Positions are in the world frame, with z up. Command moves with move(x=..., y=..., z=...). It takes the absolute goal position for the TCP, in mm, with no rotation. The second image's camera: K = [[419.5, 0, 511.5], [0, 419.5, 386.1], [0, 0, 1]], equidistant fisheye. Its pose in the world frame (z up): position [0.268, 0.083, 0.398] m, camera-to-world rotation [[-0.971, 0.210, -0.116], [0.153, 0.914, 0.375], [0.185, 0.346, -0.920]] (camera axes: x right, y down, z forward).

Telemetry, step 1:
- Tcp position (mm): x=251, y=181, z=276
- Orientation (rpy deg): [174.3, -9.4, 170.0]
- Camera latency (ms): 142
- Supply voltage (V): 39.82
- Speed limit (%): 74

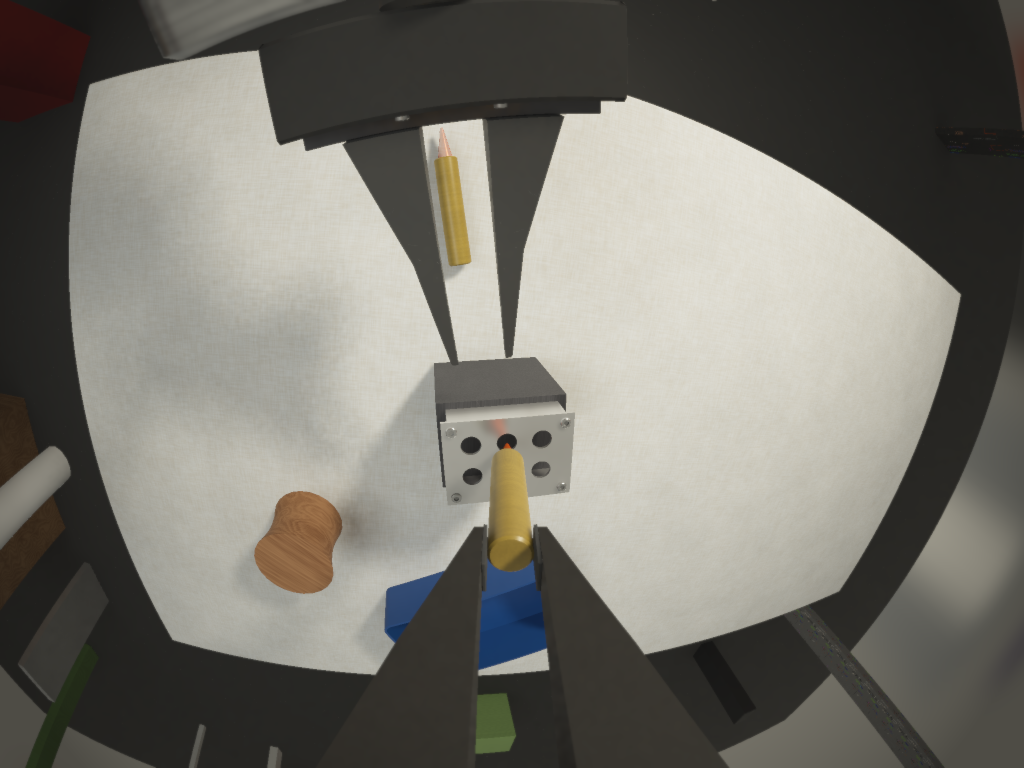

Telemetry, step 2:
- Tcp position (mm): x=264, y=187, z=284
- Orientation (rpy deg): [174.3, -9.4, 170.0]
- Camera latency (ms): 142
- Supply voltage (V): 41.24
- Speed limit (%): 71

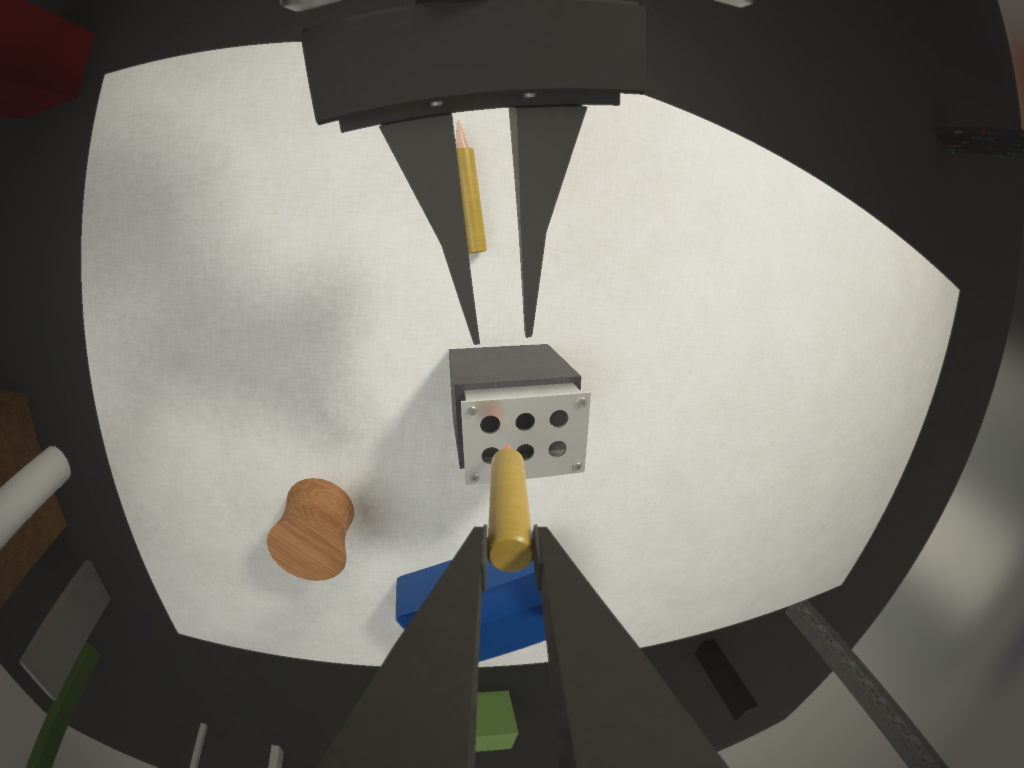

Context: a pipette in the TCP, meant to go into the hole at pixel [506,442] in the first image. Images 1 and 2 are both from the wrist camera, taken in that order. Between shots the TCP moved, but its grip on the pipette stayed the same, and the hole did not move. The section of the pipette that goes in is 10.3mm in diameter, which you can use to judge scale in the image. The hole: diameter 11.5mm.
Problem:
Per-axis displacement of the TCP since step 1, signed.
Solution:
x=13, y=6, z=8
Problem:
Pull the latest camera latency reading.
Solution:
142 ms
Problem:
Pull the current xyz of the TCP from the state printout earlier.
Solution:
x=264, y=187, z=284
